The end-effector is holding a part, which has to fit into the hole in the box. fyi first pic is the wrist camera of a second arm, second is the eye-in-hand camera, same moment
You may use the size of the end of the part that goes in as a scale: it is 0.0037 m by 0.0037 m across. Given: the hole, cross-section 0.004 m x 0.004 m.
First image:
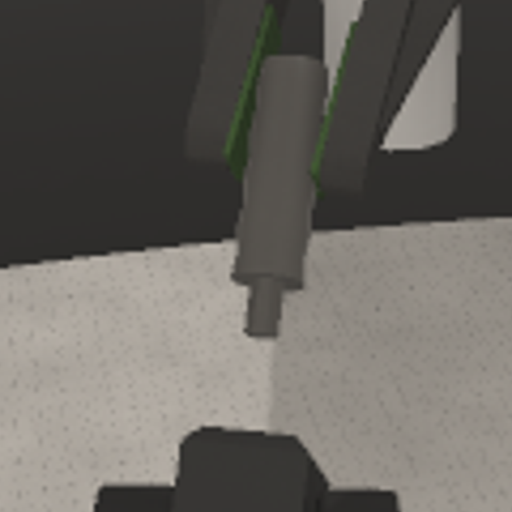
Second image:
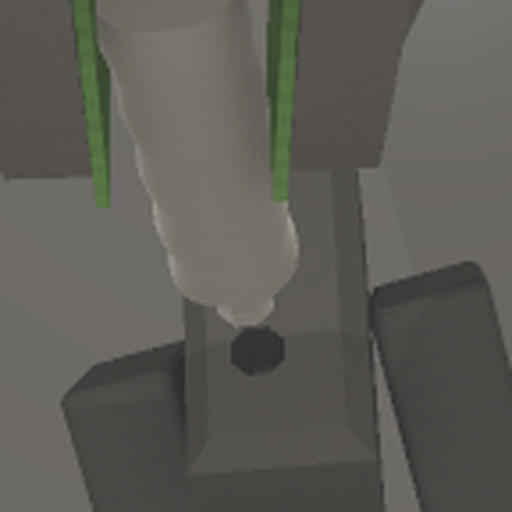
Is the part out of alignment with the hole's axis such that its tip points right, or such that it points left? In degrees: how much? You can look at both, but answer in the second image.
0.1° right
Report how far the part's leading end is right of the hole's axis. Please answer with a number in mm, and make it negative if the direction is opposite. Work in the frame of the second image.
0.0
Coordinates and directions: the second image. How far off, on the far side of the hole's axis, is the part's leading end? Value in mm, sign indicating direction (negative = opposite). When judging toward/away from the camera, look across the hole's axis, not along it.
-2.6
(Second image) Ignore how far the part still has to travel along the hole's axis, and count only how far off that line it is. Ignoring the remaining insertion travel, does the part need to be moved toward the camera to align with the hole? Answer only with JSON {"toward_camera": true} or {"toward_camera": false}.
{"toward_camera": false}
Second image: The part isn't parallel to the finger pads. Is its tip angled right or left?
right
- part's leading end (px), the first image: (260, 336)
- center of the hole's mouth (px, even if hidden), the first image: (247, 438)
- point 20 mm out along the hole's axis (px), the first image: (269, 267)
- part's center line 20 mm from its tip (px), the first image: (282, 168)
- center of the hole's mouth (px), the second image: (257, 350)
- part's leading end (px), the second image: (245, 302)
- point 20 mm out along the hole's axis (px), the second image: (220, 200)
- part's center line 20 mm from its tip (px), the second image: (201, 126)
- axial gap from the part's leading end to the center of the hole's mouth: 11.3 mm
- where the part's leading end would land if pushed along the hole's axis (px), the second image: (265, 380)
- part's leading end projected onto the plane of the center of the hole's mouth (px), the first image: (248, 435)
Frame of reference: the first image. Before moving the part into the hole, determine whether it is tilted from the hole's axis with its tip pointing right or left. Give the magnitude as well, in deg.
0.1° right
